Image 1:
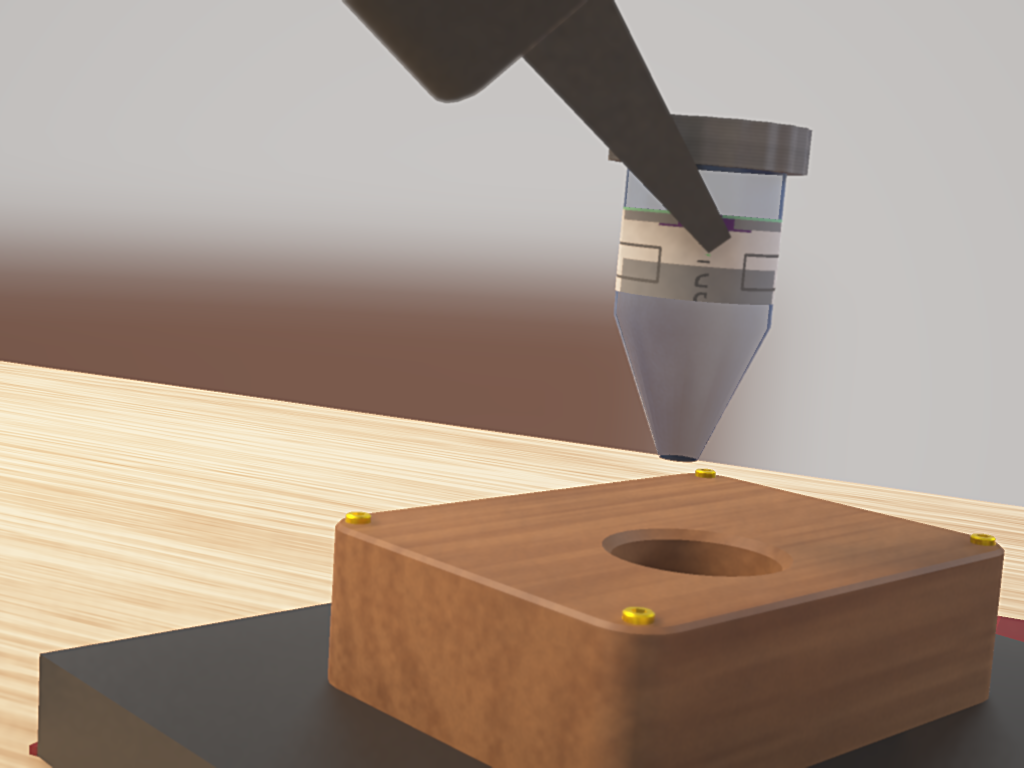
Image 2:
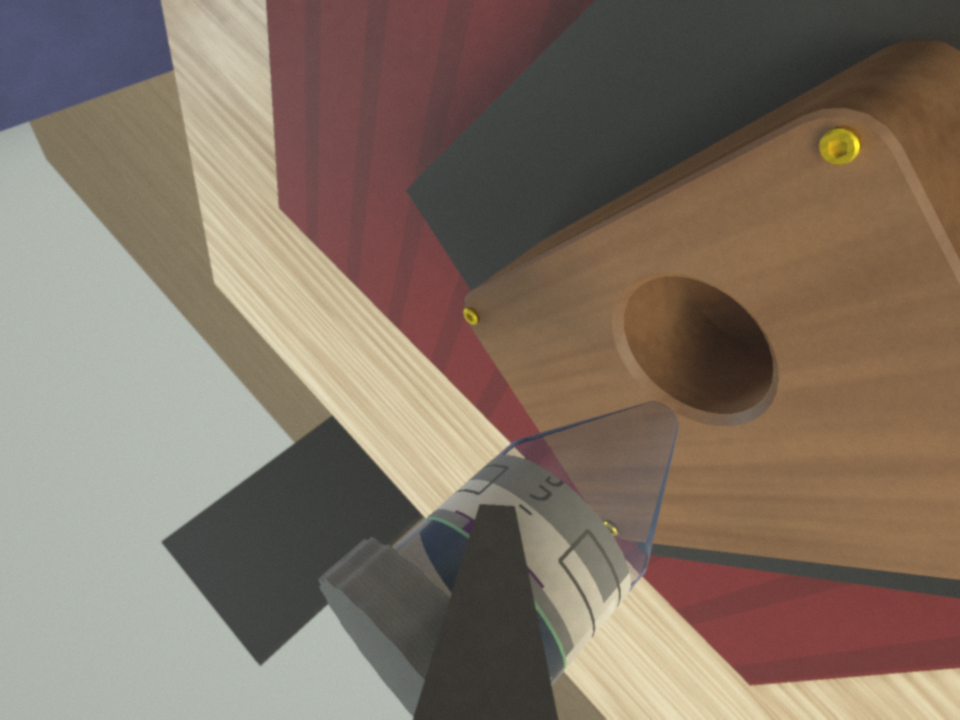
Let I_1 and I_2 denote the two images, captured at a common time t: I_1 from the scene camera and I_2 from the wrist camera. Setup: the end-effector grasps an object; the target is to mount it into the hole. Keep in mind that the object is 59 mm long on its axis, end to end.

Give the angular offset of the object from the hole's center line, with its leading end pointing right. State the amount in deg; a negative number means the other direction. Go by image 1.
-1
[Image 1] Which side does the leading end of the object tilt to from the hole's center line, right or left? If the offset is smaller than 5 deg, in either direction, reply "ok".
ok
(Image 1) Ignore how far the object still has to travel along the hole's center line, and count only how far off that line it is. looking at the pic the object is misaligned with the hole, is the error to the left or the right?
to the left
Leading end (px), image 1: (678, 458)
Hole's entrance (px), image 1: (696, 551)
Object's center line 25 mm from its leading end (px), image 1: (691, 319)
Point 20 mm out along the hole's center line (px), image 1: (705, 441)
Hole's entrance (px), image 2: (687, 352)
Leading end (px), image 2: (661, 417)
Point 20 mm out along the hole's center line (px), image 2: (627, 414)
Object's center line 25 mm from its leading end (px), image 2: (570, 511)
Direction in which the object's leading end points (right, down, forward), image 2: [0.70, -0.54, 0.48]
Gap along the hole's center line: 16.6 mm
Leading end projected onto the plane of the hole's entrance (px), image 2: (710, 364)
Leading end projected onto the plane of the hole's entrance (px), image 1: (670, 549)
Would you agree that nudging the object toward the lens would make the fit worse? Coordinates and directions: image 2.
Yes
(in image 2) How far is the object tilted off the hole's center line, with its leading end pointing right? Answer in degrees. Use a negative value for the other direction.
1
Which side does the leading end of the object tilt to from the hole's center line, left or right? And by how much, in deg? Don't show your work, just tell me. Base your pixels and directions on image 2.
Right, 1 deg
